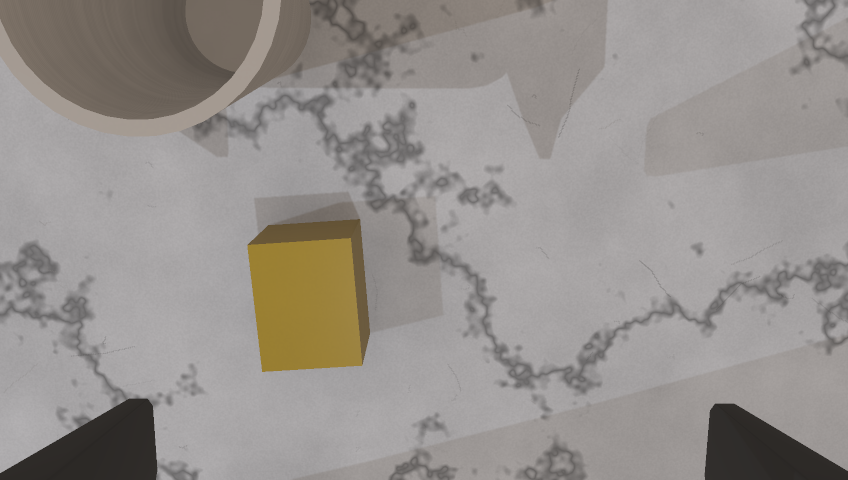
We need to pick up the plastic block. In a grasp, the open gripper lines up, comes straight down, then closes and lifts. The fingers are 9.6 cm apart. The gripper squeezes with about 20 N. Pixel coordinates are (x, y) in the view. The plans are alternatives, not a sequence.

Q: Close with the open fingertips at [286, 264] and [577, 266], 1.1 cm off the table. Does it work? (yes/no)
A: no

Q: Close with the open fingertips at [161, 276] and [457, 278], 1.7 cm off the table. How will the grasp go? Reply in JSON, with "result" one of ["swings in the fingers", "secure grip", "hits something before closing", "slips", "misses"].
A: {"result": "secure grip"}

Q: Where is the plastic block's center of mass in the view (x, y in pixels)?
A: [313, 292]

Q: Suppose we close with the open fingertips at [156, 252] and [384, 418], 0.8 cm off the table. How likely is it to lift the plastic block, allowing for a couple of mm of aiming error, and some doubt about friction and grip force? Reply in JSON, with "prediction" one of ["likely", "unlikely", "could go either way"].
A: {"prediction": "unlikely"}

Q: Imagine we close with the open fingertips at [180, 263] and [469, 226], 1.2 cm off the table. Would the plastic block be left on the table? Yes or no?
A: No

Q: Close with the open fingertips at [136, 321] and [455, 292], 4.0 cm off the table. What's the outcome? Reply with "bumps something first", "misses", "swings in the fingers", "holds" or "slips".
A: misses

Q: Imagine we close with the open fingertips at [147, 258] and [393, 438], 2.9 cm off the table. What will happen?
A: It slips out as the fingers close.

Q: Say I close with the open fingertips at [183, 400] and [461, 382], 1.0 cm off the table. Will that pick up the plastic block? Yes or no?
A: No

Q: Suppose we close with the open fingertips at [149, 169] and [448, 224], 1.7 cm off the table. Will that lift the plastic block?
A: No

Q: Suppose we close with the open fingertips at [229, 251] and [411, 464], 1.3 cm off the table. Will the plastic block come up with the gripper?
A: No
